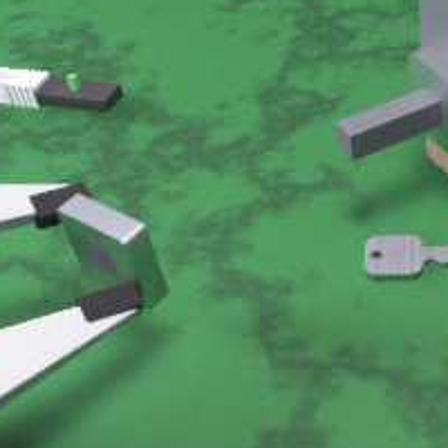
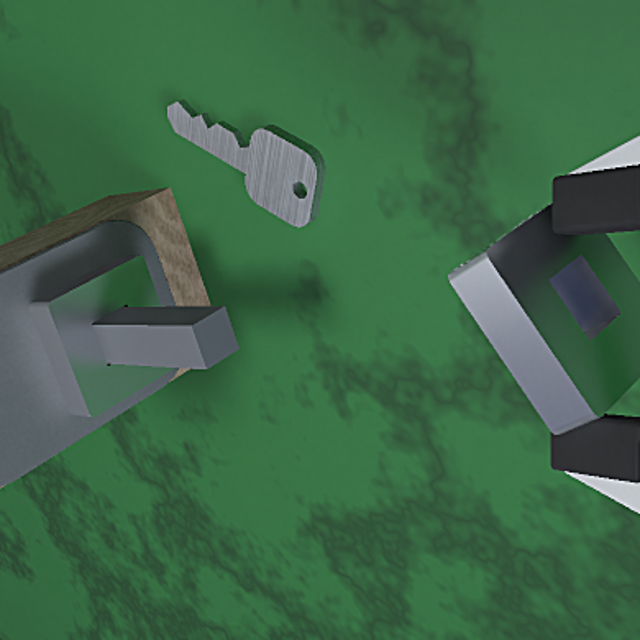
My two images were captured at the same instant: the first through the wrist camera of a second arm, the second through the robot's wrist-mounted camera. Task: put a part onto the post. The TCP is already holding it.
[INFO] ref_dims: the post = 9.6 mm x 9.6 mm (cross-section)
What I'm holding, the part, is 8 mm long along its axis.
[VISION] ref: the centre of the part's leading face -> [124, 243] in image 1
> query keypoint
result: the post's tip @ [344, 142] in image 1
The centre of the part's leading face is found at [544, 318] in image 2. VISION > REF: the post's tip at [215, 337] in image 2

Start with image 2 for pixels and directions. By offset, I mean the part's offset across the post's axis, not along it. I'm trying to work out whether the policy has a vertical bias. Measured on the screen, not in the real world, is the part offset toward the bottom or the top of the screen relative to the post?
Top
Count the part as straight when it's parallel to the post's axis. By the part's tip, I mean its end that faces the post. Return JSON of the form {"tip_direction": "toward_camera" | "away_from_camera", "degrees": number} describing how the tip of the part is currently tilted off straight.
{"tip_direction": "away_from_camera", "degrees": 8}
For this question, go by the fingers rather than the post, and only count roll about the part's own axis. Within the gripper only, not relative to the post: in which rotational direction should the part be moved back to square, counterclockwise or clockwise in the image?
Clockwise
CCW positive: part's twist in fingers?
+26°
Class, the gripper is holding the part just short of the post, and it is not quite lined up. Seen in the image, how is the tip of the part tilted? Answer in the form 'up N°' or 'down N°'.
down 23°
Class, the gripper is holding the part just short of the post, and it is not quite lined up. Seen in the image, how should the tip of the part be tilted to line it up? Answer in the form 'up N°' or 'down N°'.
up 23°
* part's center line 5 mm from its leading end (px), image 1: [111, 254]
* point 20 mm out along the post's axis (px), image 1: [287, 164]
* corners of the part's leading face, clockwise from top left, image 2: [443, 276], [535, 212], [635, 357], [554, 439]
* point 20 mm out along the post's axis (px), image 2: [285, 339]
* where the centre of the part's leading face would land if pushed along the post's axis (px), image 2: [218, 317]
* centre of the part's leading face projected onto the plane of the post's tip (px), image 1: [350, 153]
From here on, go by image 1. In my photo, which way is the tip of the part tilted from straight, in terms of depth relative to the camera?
Away from the camera
